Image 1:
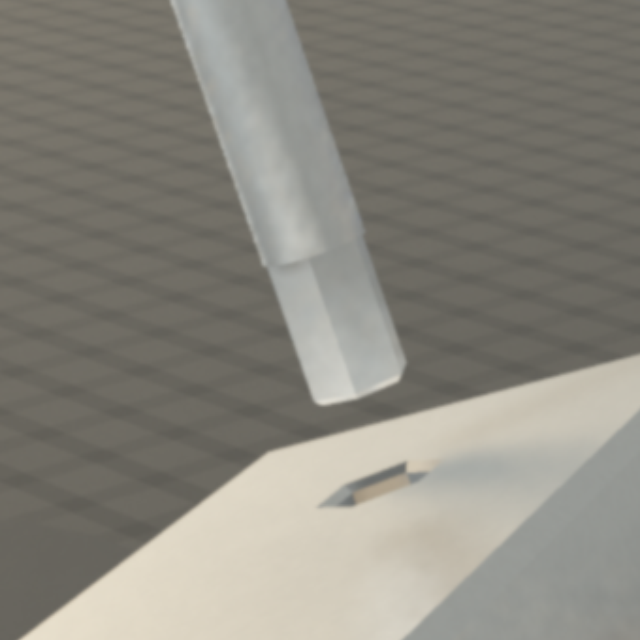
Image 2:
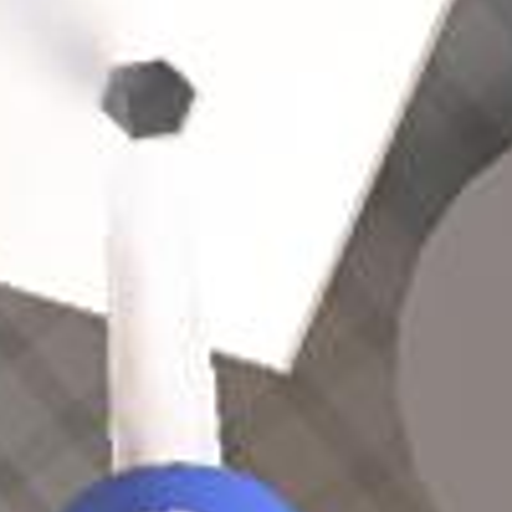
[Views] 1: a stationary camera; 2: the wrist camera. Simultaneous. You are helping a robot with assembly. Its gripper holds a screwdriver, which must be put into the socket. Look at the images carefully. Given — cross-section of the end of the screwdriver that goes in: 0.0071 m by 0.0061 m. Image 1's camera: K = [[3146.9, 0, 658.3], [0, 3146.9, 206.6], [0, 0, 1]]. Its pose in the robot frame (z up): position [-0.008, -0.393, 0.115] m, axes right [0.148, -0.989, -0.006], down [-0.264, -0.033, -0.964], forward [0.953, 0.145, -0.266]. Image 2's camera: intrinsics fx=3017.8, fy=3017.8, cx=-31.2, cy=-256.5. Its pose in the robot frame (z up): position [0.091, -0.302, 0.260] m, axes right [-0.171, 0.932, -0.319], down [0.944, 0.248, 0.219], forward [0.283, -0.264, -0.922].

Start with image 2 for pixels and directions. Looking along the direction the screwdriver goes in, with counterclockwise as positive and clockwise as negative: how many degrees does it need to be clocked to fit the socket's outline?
-19°

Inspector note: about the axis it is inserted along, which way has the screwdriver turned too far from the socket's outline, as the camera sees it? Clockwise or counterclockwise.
counterclockwise

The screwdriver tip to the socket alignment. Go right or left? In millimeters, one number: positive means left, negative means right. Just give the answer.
-0.9

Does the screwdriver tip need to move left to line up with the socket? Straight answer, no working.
no

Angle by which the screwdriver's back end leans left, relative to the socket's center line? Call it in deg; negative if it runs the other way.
1

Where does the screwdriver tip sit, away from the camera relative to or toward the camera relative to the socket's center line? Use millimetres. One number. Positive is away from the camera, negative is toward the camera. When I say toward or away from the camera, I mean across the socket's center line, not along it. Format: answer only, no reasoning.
3.5

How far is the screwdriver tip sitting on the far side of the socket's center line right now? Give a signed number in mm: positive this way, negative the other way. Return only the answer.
3.5
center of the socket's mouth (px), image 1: [380, 483]
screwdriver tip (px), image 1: [362, 387]
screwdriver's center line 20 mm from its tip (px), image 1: [265, 106]
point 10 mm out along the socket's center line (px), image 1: [328, 343]
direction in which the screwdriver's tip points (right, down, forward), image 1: [0.31, 0.94, 0.16]
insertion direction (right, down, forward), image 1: [0.33, 0.93, 0.15]
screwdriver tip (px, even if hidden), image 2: [145, 179]
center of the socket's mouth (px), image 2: [148, 103]
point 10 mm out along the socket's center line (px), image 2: [156, 163]
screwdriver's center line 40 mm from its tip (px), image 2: [166, 468]
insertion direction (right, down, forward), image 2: [0.00, -0.34, 0.94]
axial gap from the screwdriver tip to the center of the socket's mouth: 5.8 mm
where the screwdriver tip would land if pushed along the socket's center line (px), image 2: [141, 144]
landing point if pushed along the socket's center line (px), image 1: [392, 468]

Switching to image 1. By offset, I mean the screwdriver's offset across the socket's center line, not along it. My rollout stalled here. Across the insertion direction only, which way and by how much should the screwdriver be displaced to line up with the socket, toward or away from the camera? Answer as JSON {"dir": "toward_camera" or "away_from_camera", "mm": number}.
{"dir": "toward_camera", "mm": 3.5}

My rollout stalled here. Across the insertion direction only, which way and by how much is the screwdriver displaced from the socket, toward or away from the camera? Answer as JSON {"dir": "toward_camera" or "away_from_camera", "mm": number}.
{"dir": "away_from_camera", "mm": 3.5}
